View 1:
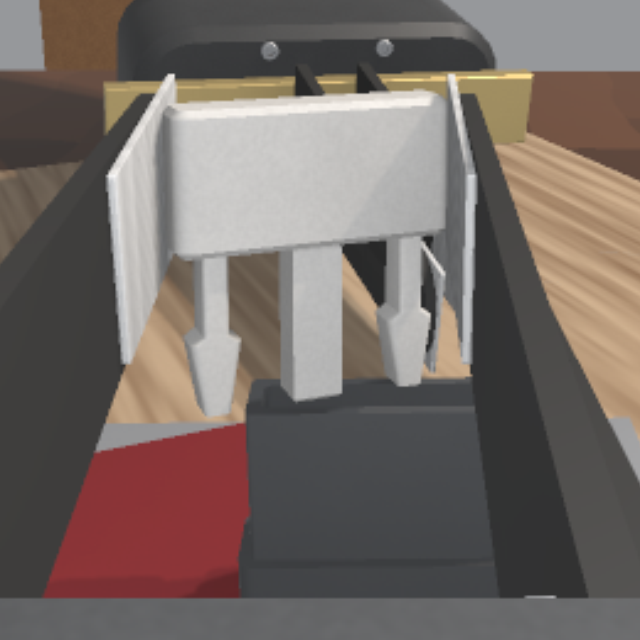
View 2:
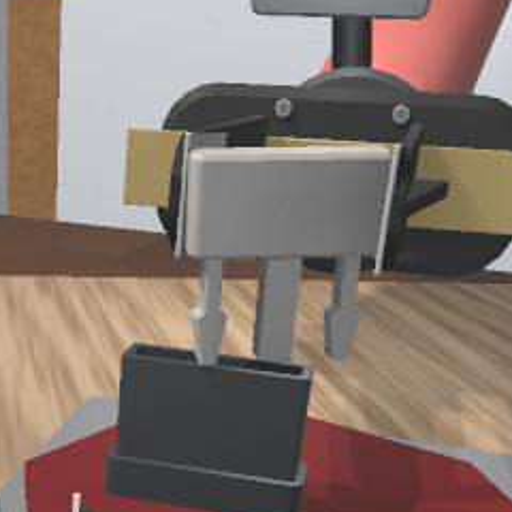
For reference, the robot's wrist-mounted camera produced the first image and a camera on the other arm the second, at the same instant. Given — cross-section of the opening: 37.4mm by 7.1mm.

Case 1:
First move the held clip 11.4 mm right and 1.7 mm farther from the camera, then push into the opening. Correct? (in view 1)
No. Tilt the held clip's tail end 4 degrees closer to the camera, pivoting on its lower end. Roll it 23 degrees clockwise, as seen from its tail end. Then make that move, and slide it straight in.
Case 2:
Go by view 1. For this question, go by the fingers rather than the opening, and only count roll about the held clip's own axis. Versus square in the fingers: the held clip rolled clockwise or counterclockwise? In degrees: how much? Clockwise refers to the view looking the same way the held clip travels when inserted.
Counterclockwise, 23 degrees
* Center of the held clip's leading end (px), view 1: [311, 392]
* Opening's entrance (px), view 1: [389, 395]
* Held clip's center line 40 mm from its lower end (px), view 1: [309, 119]
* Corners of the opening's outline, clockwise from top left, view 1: [264, 385], [514, 382], [519, 405], [259, 407]
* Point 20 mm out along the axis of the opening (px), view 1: [388, 267]
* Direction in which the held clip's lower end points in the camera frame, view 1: [0.00, 0.98, 0.19]
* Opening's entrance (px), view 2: [217, 360]
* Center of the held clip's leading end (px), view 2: [271, 357]
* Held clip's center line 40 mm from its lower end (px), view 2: [290, 165]
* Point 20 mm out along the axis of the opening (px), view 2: [227, 268]
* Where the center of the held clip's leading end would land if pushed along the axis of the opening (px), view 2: [270, 364]
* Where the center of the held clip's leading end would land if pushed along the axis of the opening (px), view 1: [311, 402]
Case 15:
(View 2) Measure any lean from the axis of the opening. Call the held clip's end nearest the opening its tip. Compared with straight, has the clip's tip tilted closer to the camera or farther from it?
Farther from the camera.
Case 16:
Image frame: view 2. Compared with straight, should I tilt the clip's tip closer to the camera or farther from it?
Closer to the camera.
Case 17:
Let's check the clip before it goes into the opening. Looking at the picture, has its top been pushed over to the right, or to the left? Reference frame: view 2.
Left
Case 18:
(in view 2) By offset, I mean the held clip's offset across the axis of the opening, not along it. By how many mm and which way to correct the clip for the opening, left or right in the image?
11.6 mm left
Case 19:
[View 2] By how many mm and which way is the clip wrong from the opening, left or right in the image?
11.6 mm right
